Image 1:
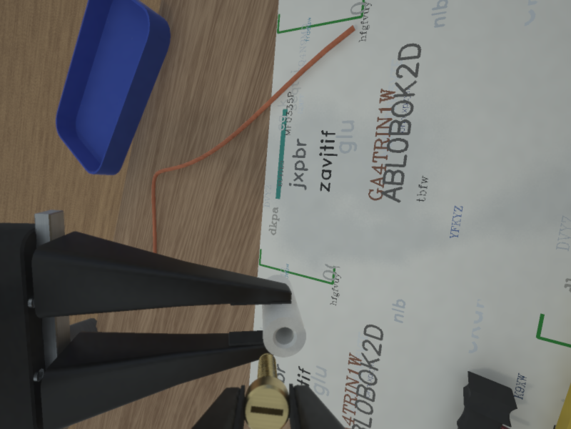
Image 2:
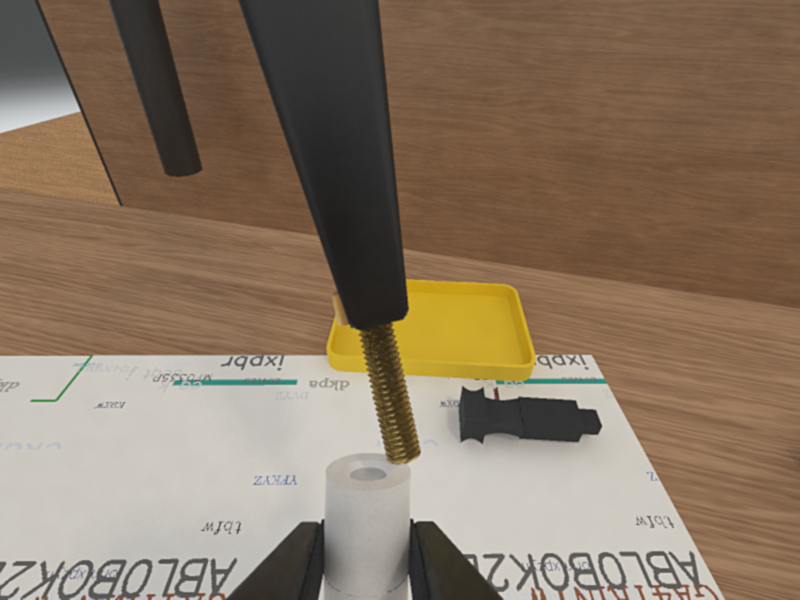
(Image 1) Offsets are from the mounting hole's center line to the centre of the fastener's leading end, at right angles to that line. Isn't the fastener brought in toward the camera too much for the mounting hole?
No

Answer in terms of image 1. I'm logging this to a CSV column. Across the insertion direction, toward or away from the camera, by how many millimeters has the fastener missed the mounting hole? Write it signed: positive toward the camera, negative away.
-6.6

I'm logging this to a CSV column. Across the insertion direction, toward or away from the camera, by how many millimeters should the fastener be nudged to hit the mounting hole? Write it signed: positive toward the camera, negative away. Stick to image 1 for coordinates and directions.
6.6

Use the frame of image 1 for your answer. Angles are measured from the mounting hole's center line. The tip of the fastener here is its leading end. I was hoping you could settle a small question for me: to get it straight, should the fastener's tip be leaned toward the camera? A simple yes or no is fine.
Yes

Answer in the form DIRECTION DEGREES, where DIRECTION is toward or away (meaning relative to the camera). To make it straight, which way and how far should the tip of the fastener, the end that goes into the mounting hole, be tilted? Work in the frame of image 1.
toward 14

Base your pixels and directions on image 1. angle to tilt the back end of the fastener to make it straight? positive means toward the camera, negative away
-14°

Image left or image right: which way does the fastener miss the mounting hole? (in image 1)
Image left

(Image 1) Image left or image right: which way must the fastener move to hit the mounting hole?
Image right
